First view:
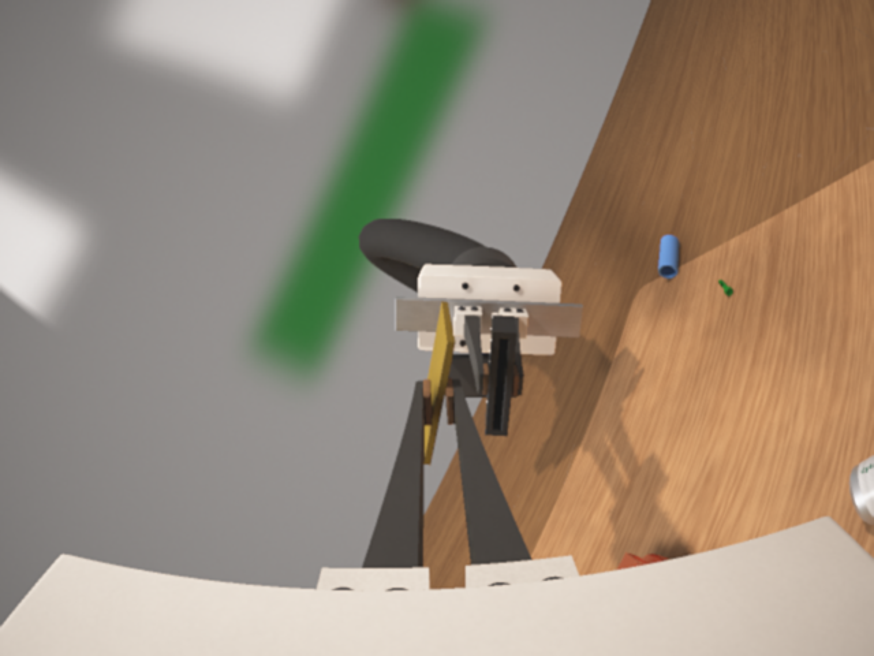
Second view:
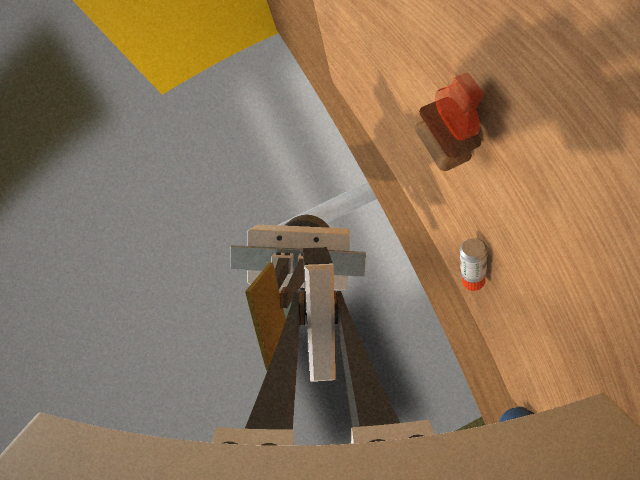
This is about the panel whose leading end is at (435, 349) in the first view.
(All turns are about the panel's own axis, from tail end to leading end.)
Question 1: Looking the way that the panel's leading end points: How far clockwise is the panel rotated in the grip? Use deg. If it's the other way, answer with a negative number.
12.8
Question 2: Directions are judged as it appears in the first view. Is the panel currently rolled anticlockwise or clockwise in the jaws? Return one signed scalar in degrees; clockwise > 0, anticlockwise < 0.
12.8
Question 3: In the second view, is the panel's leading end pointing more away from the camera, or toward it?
toward
